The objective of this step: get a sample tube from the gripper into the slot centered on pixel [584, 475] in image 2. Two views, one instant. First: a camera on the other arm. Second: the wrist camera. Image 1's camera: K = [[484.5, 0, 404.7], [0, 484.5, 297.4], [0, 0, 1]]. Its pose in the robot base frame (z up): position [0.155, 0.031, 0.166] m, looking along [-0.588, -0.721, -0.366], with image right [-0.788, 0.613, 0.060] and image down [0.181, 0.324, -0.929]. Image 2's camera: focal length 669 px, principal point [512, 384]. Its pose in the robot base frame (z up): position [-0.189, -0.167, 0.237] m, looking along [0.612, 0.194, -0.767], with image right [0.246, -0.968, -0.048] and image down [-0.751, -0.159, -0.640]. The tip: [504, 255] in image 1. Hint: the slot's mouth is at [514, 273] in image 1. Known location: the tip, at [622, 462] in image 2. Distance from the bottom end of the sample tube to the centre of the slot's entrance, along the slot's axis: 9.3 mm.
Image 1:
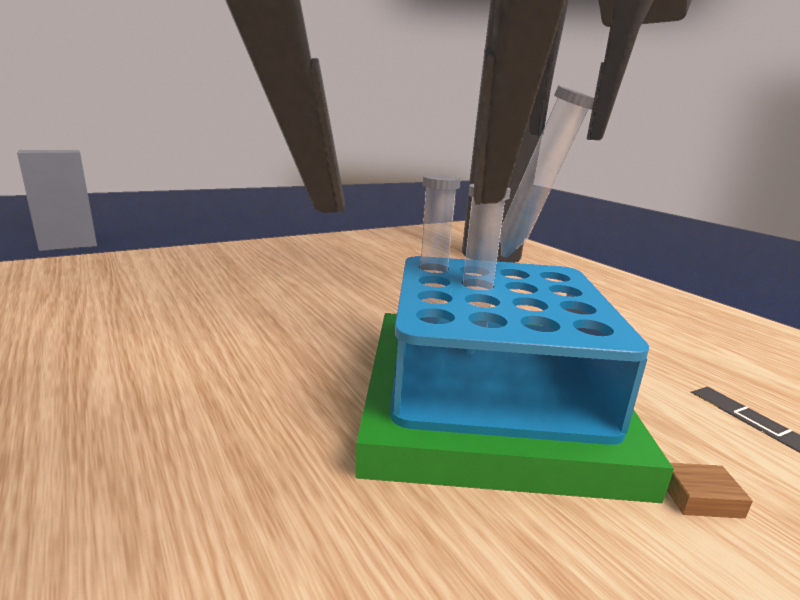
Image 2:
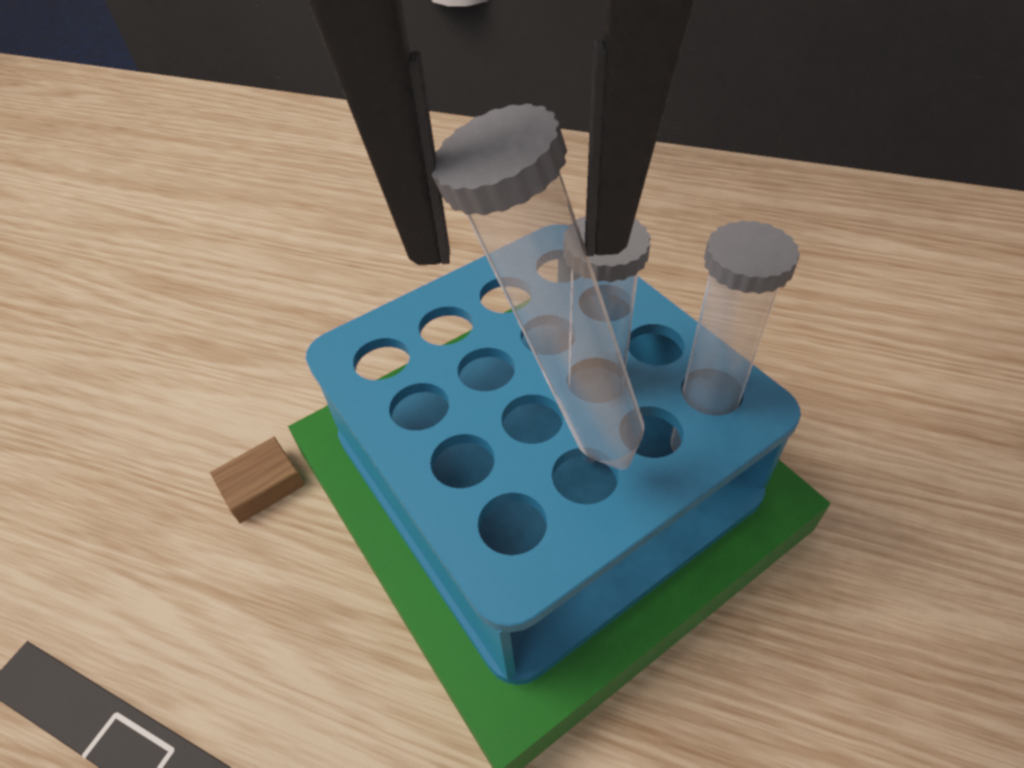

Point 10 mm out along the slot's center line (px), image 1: [516, 258]
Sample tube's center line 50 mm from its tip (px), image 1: [536, 183]
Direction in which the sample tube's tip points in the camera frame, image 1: [-0.29, 0.82, 0.50]
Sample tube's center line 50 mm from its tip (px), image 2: [575, 347]
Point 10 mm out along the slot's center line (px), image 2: [586, 455]
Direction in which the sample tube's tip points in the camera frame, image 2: [0.33, 0.60, 0.73]
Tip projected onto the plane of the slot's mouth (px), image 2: [619, 480]
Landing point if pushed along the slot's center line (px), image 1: [502, 269]

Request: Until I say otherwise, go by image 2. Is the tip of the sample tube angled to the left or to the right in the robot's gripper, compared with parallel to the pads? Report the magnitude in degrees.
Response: Right, 16°

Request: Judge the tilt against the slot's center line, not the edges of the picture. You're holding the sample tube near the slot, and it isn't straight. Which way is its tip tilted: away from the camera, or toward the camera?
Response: away

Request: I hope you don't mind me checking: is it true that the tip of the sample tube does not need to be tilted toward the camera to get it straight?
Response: No

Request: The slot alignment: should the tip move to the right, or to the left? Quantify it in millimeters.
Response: Left, 10.1 mm

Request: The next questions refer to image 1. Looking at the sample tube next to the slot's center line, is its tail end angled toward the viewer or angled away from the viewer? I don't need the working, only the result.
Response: Toward

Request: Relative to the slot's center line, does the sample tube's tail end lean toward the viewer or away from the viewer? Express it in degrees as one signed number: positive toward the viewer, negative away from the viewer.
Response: 6
